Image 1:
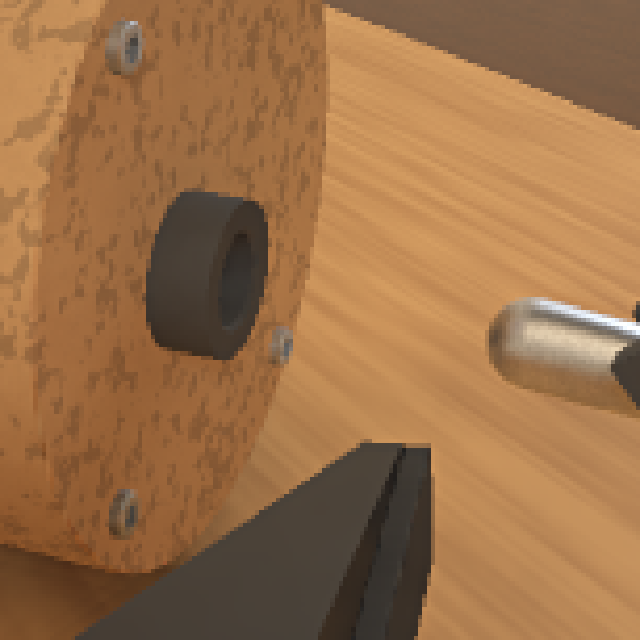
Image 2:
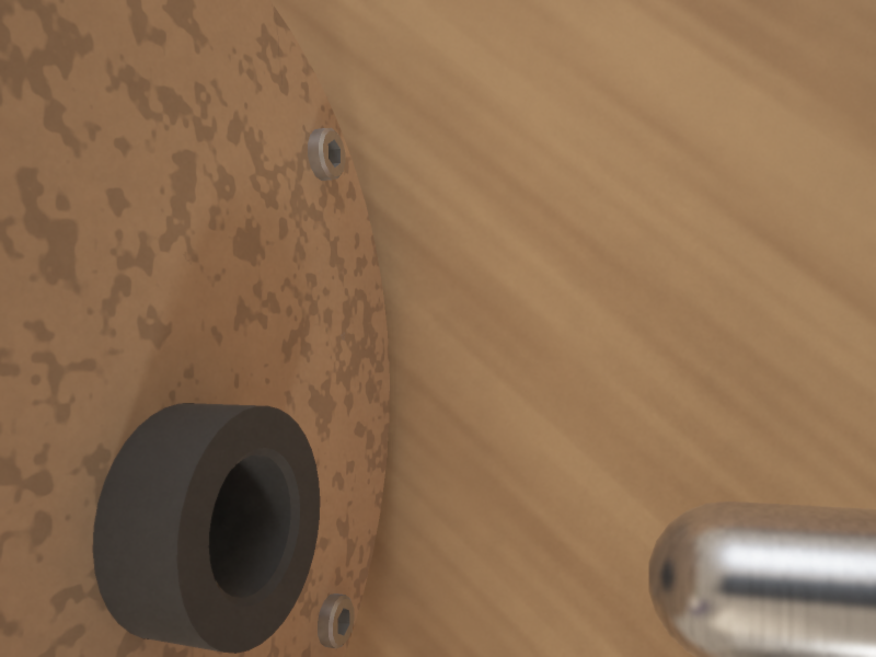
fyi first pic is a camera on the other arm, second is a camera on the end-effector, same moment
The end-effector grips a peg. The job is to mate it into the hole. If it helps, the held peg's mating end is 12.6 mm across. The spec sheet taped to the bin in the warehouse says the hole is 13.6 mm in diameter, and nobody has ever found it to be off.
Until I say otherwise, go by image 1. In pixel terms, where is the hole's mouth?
(239, 280)
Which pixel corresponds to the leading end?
(489, 331)
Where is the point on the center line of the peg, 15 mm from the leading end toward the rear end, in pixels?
(595, 360)
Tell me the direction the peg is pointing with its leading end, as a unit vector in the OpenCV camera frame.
[-0.96, -0.26, 0.11]
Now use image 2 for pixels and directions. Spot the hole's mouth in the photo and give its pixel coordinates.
(258, 525)
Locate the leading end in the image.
(649, 576)
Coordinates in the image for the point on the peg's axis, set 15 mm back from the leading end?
(855, 593)
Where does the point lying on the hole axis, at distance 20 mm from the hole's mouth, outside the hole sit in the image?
(448, 545)
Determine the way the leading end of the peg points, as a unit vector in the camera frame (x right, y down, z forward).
[-0.96, 0.01, 0.29]
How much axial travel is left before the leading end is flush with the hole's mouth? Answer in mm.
37 mm
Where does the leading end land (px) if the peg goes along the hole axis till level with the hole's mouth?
(261, 535)
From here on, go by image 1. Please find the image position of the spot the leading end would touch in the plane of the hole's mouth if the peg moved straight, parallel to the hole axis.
(236, 285)
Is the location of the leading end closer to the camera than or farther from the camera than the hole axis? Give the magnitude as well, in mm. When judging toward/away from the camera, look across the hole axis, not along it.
Closer, 1 mm
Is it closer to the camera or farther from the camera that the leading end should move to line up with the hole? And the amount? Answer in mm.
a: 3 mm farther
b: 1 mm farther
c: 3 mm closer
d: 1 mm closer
b
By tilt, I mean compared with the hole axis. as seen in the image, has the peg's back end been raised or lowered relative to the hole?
it's been lowered.
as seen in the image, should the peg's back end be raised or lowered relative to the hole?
it should be raised.
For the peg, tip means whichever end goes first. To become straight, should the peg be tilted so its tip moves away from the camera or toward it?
It should be tilted so its tip moves away from the camera.
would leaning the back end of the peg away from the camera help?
no
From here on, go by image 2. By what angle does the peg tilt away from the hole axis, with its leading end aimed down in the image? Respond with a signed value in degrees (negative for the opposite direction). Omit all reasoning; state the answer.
1
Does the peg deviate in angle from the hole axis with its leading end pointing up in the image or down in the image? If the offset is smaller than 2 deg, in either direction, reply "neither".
neither
